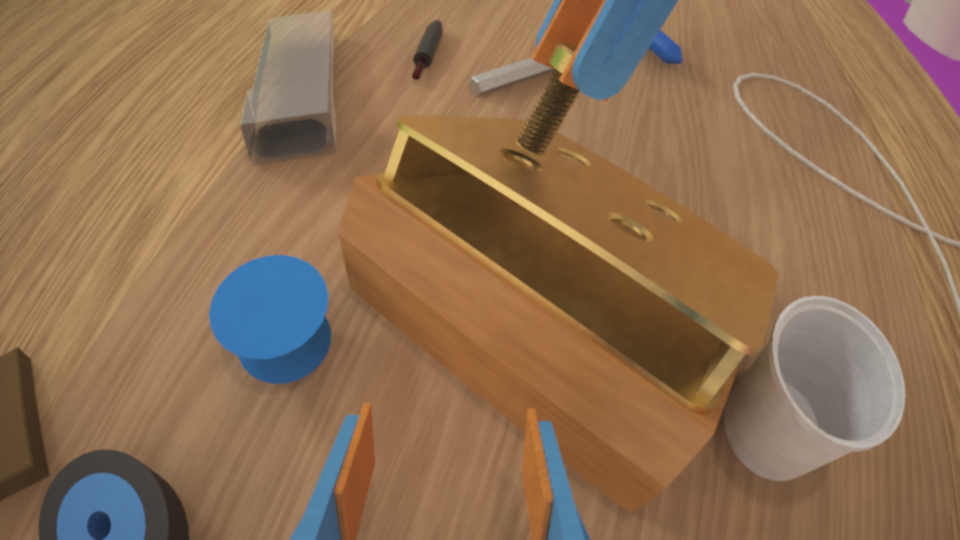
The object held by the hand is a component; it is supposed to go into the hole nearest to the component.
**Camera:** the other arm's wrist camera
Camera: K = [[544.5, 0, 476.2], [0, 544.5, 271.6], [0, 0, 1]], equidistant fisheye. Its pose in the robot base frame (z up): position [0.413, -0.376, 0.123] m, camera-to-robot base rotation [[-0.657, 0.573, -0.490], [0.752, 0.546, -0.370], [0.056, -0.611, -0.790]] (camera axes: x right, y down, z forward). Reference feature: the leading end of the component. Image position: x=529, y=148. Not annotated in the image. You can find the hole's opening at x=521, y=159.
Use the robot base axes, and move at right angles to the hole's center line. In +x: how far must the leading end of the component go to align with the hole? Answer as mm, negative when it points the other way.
4.4
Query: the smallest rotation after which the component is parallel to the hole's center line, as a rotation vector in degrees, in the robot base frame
[6, -4, 3]
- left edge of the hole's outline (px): x=503, y=151
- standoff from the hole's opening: 2.0 mm
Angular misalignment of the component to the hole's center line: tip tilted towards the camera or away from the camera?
away
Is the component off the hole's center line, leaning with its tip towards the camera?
no
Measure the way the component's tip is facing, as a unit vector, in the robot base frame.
[0.41, -0.13, -0.90]
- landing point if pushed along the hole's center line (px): x=526, y=155
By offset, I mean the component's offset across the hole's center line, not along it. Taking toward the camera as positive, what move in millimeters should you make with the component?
5.2 mm
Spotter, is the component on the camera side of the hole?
No
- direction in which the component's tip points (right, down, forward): [-0.41, 0.72, 0.56]
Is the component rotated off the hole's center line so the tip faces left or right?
left
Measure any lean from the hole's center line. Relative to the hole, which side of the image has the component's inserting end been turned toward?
Left
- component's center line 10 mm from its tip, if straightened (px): x=545, y=111
